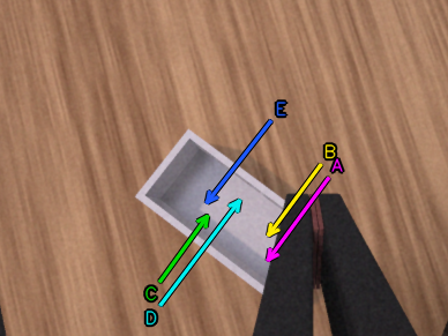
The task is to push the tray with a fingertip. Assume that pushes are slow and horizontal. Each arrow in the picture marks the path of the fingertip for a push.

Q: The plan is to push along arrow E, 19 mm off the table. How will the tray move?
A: It slides, and turns counterclockwise by about 40° (seen from above).
